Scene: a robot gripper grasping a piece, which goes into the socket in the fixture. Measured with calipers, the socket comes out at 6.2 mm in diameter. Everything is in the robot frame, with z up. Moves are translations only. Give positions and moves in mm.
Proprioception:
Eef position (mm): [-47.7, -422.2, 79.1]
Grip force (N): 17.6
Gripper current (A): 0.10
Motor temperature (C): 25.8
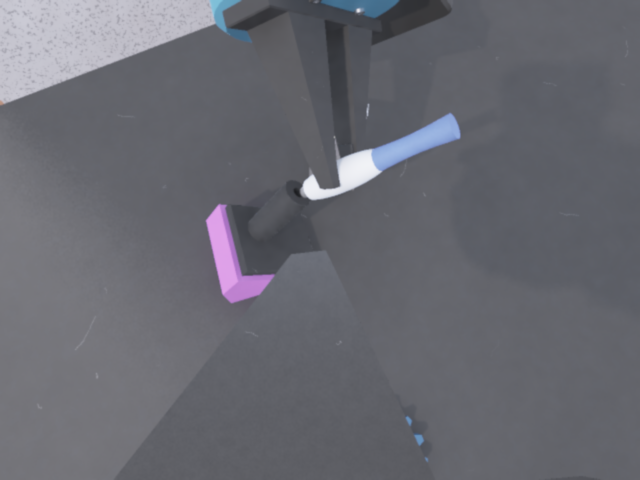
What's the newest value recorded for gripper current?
0.10 A
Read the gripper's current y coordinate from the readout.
-422.2 mm
